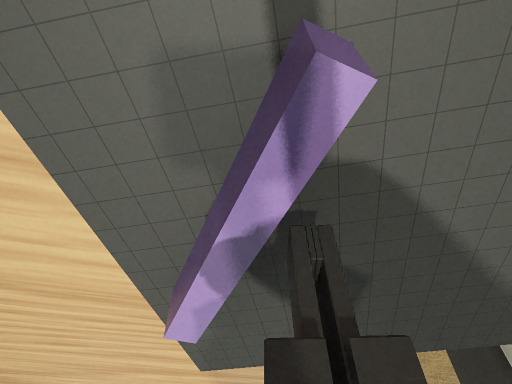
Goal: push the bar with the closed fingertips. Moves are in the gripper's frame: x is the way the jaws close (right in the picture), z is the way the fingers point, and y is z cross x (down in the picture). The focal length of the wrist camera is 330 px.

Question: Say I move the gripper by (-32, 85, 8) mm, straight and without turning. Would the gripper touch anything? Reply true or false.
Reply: false
